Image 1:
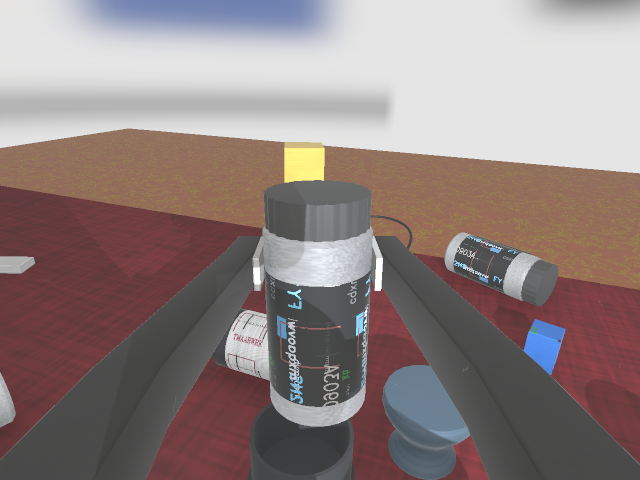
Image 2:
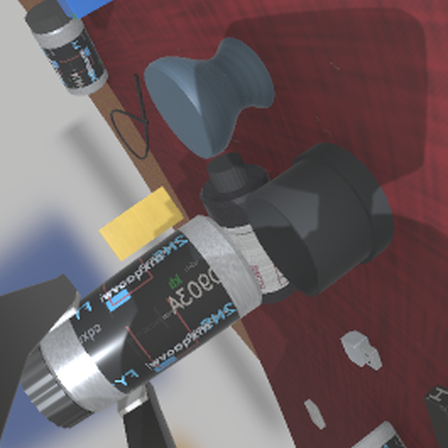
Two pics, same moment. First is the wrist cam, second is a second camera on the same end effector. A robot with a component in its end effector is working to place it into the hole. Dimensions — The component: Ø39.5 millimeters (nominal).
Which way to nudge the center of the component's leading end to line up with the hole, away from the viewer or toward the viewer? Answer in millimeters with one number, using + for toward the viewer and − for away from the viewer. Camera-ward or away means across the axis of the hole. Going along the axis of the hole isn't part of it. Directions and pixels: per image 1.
3.1
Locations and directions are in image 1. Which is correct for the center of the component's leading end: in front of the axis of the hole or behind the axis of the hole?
Behind
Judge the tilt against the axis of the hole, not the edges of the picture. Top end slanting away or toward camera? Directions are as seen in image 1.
away
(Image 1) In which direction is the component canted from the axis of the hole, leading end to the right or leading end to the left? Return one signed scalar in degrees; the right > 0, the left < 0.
1
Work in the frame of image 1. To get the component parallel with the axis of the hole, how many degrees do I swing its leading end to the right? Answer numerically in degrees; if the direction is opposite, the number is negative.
-1
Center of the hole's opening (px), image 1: (302, 431)
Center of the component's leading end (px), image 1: (317, 394)
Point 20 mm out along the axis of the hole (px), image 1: (302, 395)
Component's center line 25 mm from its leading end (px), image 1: (317, 343)
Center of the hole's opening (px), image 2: (281, 246)
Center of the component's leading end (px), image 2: (233, 256)
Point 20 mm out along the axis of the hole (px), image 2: (239, 276)
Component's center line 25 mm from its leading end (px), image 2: (178, 295)
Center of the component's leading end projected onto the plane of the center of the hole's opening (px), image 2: (270, 231)
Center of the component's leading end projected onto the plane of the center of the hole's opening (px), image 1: (316, 425)
